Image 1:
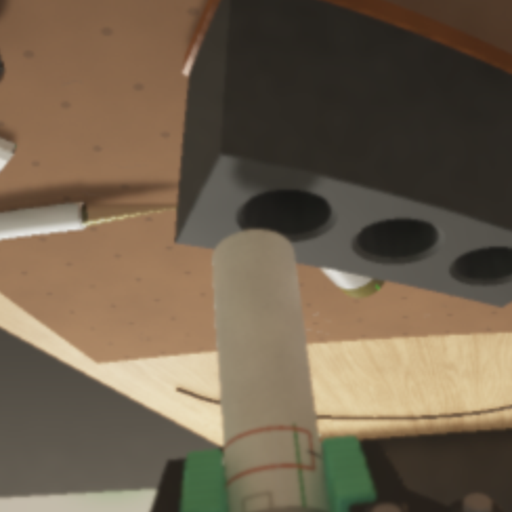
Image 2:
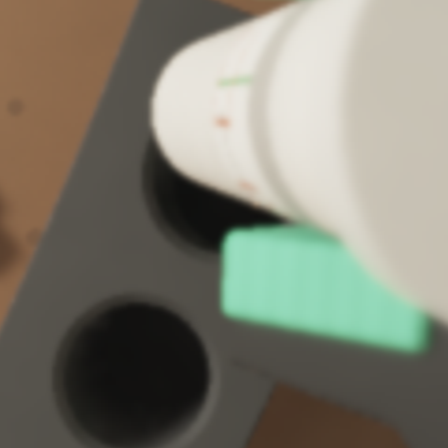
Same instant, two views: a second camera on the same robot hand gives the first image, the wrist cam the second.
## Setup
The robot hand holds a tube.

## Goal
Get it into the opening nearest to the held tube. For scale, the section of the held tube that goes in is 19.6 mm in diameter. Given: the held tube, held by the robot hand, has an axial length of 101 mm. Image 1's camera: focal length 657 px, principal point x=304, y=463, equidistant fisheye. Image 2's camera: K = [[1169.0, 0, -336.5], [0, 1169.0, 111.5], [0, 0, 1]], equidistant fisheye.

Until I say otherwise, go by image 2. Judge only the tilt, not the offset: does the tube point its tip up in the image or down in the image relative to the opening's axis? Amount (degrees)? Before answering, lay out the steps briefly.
Tip at x=223, y=112
50 mm back along its center line: x=313, y=112
If it were straight, that would be at x=202, y=63
The difference has a component of 53.6 px down in the image
At about 10.78 px/mm, that's 53.6 / 10.78 = 5.0 mm
Its rear end leans asin(5.0 / 50) = 6° that way, so its tip points up in the image
So: 6° up

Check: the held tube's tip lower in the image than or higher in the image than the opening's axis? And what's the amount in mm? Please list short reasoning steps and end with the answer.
Tip at x=223, y=112, opening at x=226, y=176
Gap along the axis ≈ 10.3 mm
Pushed straight in, it lands at x=226, y=118
Its miss has a component of 57.5 px up in the image
Scale that way ≈ 7.05 px/mm
Offset = 57.5 / 7.05 = 8.2 mm
So: 8.2 mm higher

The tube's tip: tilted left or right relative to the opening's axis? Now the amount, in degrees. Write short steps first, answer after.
Tip at x=223, y=112
50 mm back along its center line: x=313, y=112
If it were straight, that would be at x=202, y=63
The difference has a component of 107.5 px right
At about 10.39 px/mm, that's 107.5 / 10.39 = 10.3 mm
Its rear end leans asin(10.3 / 50) = 12° that way, so its tip points left
So: 12° left

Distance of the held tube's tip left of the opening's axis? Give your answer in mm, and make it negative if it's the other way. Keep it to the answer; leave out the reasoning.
-0.4
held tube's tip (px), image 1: x=253, y=254
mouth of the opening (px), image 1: x=286, y=217
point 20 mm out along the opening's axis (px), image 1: x=287, y=290
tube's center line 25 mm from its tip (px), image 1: x=261, y=340
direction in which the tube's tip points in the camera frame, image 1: [-0.11, -0.92, 0.39]
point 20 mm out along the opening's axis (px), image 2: x=220, y=169
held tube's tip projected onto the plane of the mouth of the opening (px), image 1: x=253, y=218

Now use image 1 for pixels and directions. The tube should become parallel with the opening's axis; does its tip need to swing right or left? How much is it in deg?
5° right

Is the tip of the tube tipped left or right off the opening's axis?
left
